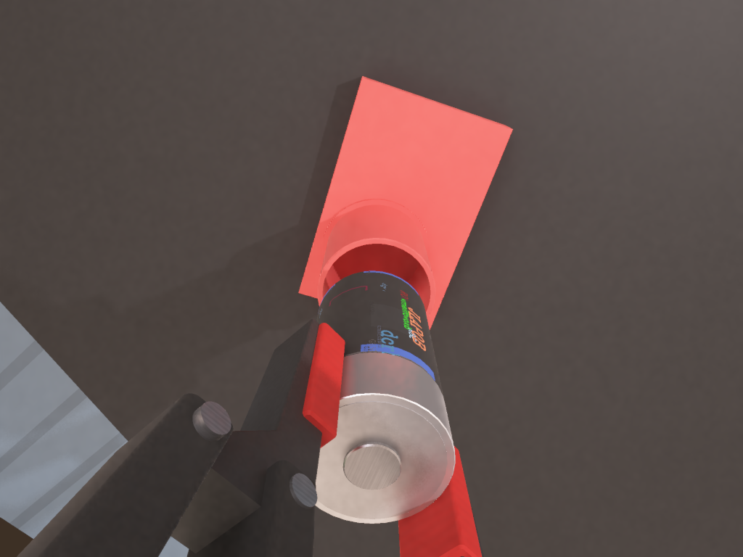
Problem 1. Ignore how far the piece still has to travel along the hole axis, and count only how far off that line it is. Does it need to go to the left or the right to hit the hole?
right
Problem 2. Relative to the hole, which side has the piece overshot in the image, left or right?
Left
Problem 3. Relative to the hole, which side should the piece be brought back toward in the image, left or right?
Right
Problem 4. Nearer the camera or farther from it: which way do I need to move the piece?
Nearer the camera.
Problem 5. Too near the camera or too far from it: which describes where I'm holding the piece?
Too far from it.
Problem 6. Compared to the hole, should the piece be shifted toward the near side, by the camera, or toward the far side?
Toward the near side, 1.4 mm.
